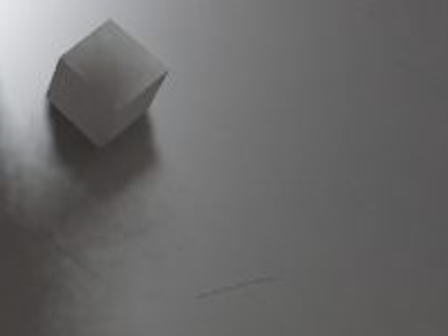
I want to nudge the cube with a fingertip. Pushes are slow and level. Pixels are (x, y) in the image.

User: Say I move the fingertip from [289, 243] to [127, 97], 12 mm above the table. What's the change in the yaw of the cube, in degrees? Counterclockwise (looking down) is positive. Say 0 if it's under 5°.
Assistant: 0
